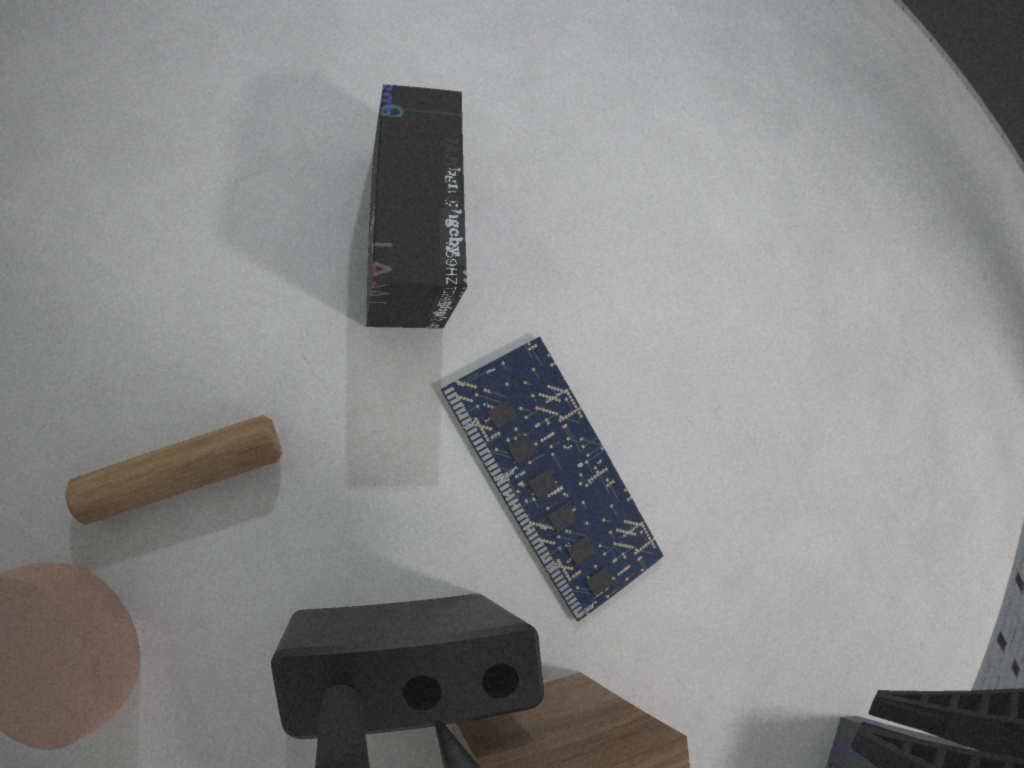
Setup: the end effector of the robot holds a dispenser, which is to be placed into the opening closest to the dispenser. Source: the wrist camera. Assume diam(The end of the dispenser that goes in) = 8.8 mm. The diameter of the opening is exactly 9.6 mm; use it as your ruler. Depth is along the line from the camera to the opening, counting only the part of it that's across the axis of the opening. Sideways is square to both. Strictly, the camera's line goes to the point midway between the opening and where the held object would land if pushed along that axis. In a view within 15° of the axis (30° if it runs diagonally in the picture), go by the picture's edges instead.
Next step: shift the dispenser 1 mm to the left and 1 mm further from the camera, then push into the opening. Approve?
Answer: Yes. It's already straight, so go ahead.
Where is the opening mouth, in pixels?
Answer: [422, 693]
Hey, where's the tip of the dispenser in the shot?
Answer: [438, 723]
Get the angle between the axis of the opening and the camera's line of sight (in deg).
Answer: 21°
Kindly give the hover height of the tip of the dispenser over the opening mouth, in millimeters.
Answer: 22 mm
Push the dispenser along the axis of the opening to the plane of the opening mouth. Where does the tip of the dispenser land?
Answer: [423, 690]
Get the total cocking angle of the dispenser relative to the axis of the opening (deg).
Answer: 1°
